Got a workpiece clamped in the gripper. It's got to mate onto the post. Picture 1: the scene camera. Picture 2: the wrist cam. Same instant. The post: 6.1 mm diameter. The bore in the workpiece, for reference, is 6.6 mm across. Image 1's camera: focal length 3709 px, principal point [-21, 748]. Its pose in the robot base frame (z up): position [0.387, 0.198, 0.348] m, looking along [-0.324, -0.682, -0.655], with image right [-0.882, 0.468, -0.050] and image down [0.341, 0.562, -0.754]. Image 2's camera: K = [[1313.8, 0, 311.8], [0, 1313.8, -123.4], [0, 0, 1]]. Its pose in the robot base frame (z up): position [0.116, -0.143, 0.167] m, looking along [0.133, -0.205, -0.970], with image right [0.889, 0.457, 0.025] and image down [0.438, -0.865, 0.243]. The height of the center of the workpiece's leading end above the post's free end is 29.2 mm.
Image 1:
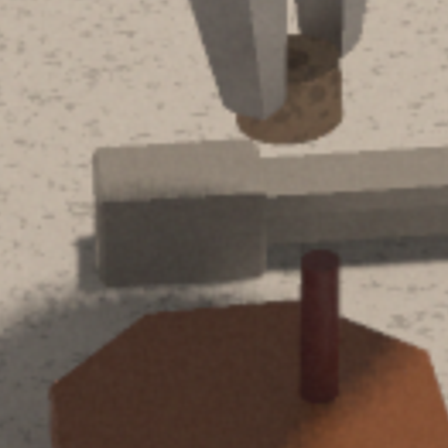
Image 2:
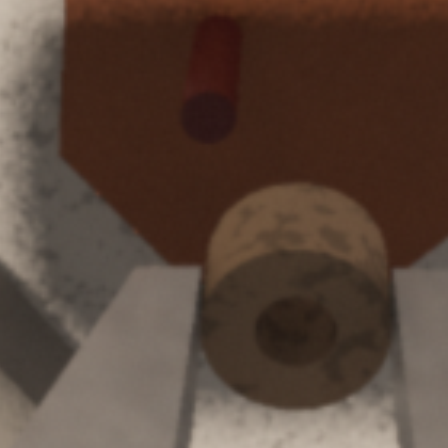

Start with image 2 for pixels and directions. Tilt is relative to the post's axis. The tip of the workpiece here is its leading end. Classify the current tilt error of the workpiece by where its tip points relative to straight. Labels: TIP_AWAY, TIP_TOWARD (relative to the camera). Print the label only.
TIP_TOWARD
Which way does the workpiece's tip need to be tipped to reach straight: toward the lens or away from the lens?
Away from the lens, by 5°.
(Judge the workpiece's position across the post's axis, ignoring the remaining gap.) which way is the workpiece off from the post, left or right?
right
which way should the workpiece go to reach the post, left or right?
left
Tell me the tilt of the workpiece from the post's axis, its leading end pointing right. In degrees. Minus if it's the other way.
+1
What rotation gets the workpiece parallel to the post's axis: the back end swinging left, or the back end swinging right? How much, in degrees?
Right, 1 degree
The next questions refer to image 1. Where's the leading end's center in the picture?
[289, 120]
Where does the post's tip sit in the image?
[320, 260]
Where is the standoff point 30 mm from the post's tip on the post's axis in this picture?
[322, 86]
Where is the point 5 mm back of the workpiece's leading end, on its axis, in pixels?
[287, 89]
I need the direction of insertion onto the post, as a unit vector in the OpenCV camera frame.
[0.05, 0.75, 0.66]
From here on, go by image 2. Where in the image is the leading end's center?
[297, 259]
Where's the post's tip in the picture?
[208, 117]
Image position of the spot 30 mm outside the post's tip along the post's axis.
[190, 265]
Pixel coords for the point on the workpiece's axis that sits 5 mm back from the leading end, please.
[296, 295]
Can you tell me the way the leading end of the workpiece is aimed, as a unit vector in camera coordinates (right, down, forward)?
[0.00, -0.32, 0.95]
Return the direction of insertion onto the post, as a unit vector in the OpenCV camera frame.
[-0.03, -0.24, 0.97]
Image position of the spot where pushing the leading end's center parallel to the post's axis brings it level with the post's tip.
[293, 117]
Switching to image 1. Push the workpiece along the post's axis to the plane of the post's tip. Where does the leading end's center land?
[288, 290]
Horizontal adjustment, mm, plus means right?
4.7 mm
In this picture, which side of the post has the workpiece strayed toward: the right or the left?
It has strayed toward the left.
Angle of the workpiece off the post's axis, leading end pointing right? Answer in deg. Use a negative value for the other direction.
+3
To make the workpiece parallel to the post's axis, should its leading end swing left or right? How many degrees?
Left, 3 degrees
